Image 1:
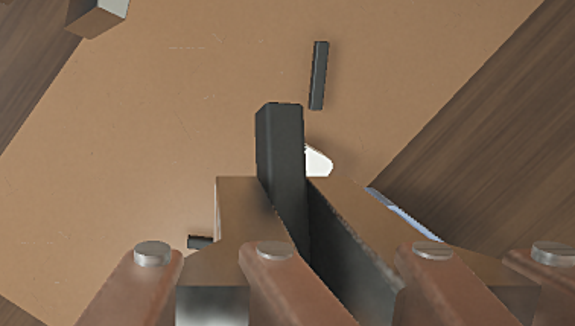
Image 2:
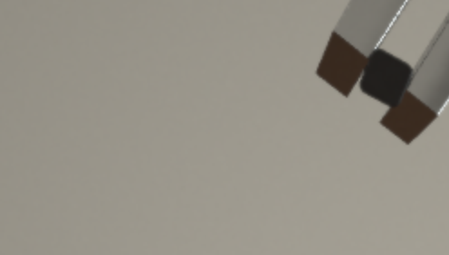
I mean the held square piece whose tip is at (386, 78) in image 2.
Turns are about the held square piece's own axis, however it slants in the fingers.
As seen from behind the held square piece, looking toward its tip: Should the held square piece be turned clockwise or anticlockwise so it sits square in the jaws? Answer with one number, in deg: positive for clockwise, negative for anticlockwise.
-10

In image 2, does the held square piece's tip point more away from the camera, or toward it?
toward
